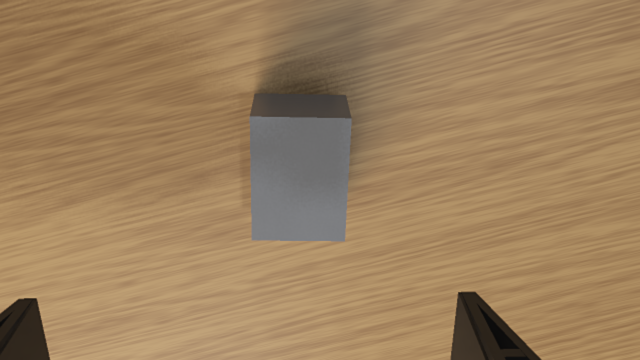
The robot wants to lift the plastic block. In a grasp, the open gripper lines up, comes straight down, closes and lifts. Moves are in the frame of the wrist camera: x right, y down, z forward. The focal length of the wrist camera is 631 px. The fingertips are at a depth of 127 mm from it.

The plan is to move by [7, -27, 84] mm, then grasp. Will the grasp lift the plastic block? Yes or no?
No
